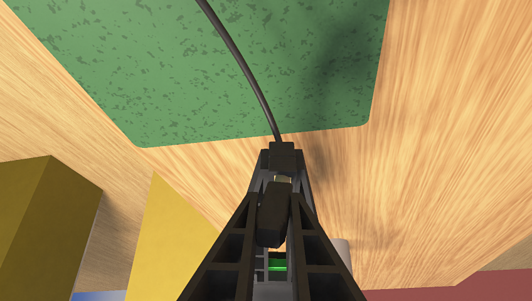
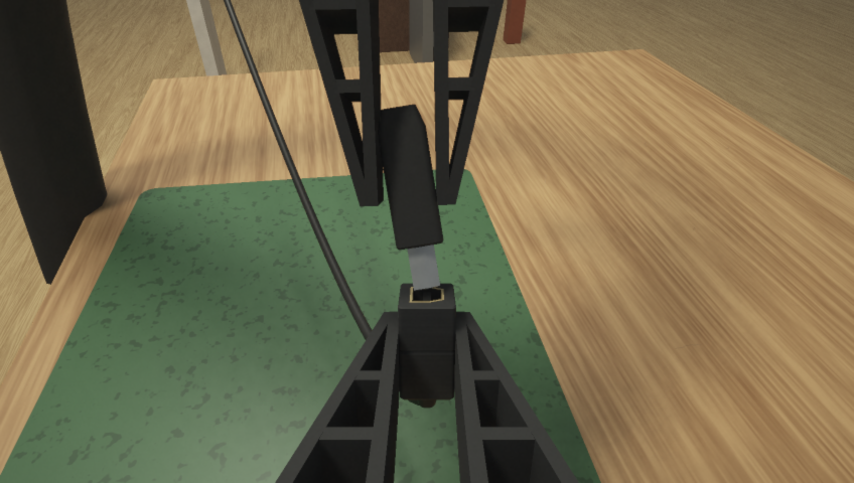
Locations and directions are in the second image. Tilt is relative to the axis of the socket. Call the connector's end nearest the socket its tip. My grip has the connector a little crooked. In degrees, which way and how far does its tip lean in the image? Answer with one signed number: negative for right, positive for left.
-9°
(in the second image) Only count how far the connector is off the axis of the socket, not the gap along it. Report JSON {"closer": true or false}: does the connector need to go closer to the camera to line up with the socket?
{"closer": true}
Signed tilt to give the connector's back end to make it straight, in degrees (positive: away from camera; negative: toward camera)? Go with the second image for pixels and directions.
-13°
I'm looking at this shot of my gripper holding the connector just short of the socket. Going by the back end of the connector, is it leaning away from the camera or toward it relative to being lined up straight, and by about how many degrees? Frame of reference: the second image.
Away from the camera, 13°
